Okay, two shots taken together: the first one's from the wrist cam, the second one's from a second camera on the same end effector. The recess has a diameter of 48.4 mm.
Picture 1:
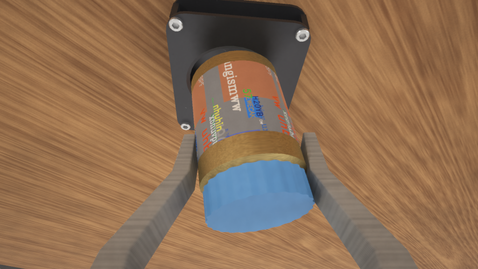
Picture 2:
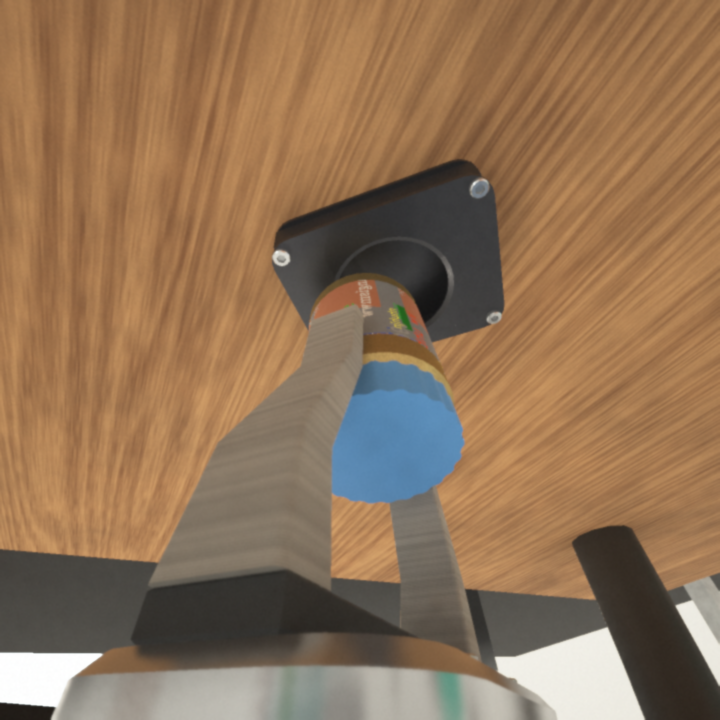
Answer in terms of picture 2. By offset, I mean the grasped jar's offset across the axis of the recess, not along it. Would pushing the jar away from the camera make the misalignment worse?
Yes
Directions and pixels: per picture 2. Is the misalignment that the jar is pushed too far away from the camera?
Yes
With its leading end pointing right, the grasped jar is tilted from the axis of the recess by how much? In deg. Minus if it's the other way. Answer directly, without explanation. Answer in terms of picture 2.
-1.3
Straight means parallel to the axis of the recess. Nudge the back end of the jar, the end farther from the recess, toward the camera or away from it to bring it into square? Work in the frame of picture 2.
Away from it
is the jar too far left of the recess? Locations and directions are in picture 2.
yes
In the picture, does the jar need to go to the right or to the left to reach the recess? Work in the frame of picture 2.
It needs to go to the right.
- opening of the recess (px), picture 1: (231, 84)
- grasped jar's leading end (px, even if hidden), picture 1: (233, 82)
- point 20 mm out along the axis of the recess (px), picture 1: (230, 109)
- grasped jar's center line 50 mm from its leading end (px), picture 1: (250, 166)
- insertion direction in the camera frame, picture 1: [0.01, -0.79, 0.62]
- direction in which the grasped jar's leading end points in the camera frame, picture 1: [-0.15, -0.81, 0.56]
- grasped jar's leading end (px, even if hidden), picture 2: (364, 322)
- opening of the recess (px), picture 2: (393, 293)
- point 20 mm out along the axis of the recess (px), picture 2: (400, 322)
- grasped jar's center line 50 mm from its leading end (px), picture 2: (376, 401)
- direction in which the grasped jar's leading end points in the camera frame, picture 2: [-0.07, -0.56, 0.83]
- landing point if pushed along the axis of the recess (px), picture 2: (361, 302)
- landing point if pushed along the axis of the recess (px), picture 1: (234, 65)
